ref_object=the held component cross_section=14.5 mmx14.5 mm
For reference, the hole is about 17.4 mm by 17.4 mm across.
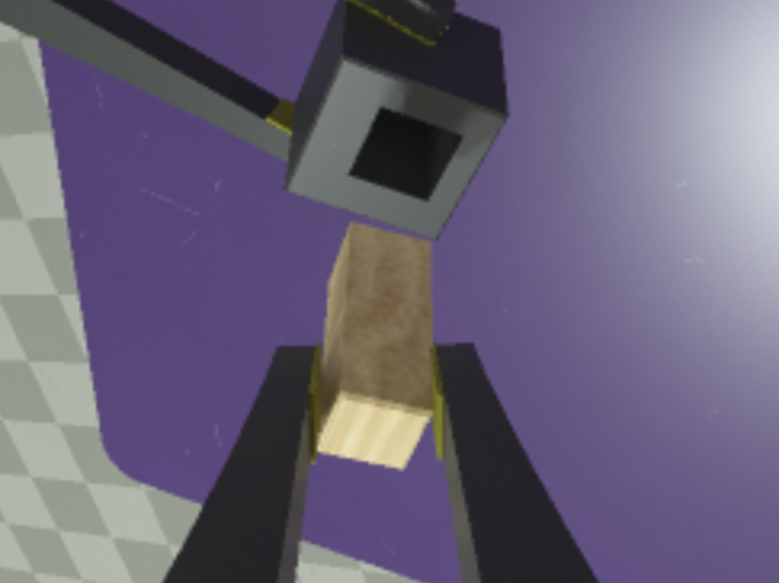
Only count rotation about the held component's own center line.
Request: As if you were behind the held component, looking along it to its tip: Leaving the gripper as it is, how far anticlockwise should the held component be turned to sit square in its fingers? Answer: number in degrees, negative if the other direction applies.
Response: 17

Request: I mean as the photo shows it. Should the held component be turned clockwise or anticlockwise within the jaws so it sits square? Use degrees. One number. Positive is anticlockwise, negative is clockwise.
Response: 17
